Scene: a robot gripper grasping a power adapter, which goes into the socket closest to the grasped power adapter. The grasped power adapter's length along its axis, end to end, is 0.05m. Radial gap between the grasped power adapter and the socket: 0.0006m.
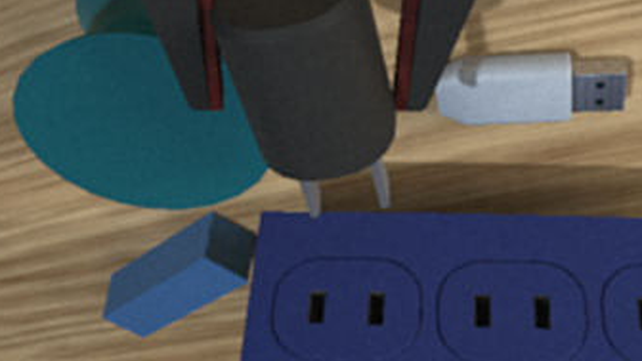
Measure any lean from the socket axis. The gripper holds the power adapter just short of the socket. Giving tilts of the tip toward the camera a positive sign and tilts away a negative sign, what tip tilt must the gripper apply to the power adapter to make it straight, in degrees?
-4°
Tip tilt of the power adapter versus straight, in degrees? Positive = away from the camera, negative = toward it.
-4°
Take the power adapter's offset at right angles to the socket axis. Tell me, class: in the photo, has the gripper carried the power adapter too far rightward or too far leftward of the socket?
It has carried it too far rightward.
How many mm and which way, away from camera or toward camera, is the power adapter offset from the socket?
1.9 mm toward the camera.
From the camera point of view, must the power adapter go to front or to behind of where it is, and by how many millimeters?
To behind, 1.9 mm
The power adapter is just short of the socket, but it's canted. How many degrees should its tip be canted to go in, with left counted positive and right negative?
+7°
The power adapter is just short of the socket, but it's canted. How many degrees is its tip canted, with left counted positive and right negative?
-7°
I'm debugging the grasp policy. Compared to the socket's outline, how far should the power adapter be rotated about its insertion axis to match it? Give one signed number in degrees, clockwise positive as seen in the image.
5°
